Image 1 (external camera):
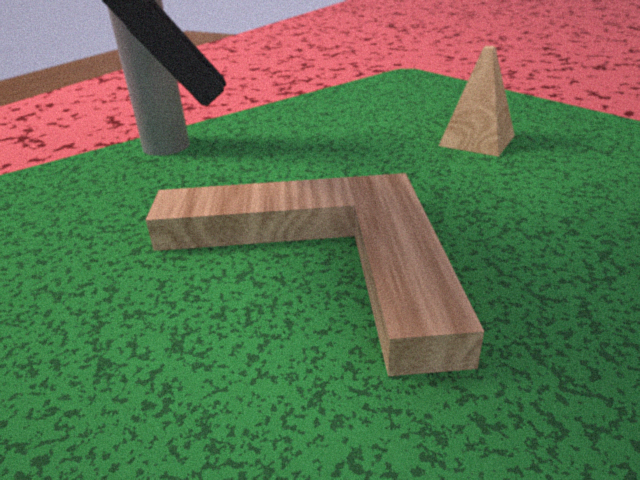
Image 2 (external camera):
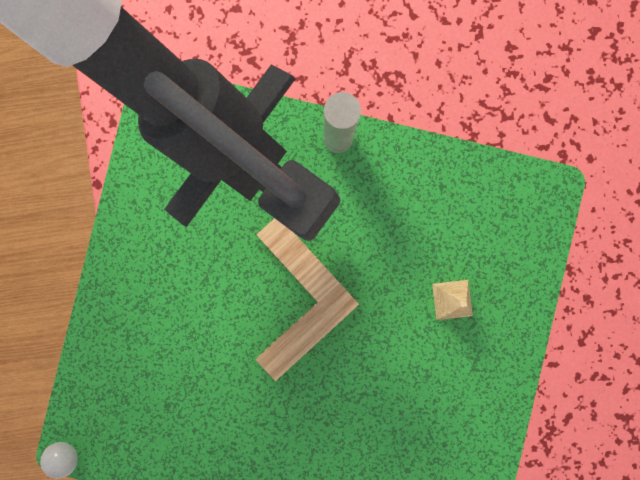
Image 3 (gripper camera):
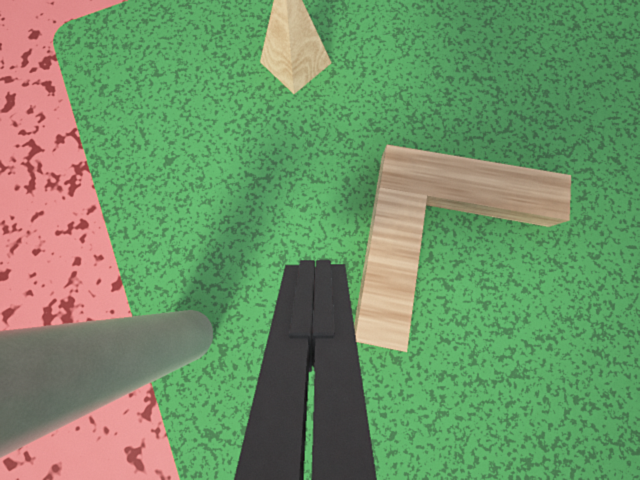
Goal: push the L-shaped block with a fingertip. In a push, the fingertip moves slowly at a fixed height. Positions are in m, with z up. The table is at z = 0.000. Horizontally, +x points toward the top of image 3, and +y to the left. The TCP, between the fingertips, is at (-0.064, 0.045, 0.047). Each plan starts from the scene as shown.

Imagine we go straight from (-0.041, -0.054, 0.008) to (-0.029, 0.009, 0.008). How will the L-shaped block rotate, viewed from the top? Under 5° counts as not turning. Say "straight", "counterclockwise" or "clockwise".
straight

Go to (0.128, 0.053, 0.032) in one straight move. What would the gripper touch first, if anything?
The pyramid

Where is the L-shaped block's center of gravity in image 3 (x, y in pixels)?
(434, 221)

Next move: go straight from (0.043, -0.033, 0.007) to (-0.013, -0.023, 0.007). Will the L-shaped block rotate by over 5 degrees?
No

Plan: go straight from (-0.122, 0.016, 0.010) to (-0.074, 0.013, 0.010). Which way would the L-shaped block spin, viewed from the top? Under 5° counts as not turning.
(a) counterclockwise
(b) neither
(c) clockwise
c

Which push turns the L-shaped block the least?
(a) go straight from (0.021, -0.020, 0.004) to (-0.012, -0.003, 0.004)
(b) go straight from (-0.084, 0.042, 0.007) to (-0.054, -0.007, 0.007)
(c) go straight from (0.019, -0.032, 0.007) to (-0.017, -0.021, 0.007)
(c)

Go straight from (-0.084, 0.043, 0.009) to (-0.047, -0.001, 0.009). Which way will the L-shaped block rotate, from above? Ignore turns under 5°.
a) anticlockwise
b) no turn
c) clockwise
a

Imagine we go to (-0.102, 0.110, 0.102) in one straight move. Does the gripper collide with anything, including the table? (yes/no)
yes

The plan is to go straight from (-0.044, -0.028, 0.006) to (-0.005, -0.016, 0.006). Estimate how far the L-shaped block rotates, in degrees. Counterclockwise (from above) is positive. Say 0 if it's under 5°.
12

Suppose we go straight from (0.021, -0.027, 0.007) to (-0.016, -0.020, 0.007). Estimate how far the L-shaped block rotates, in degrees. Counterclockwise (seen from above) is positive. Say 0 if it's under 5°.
0

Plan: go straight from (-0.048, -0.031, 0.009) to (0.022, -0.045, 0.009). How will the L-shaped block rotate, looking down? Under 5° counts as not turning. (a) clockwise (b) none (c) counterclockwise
c

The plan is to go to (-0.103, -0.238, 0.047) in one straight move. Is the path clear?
Yes.
